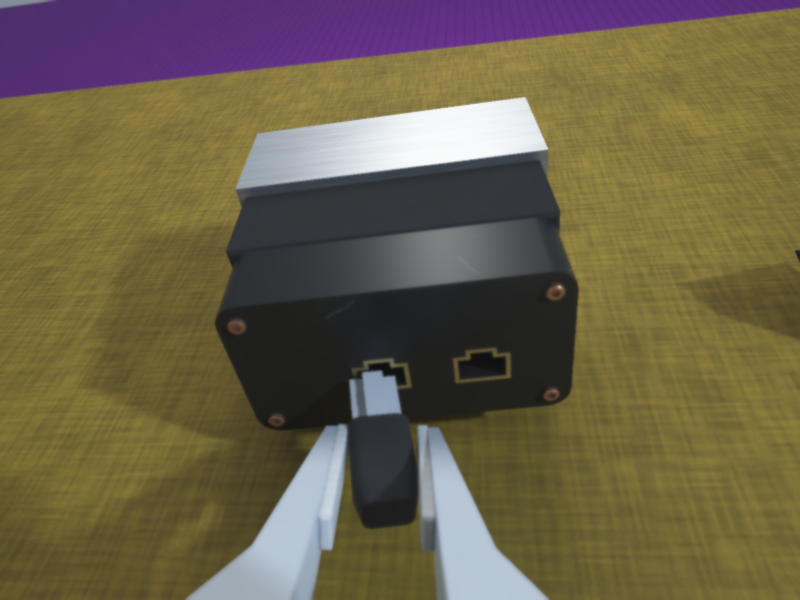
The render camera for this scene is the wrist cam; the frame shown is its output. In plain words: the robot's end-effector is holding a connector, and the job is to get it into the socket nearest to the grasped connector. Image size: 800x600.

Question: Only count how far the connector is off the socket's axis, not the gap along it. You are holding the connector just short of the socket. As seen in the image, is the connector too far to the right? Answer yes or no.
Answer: No
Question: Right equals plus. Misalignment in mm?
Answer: -2.4 mm
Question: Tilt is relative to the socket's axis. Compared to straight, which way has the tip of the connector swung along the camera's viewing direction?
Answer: Away from the camera
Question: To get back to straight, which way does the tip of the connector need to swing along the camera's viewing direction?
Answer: Toward the camera
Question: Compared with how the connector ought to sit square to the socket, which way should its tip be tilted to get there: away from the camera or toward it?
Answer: Toward it
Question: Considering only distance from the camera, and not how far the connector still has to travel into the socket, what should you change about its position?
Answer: Move it closer to the camera
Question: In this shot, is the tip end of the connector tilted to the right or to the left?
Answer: It's tilted to the left.
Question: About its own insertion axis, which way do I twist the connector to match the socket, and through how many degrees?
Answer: Counterclockwise, through 8 degrees.
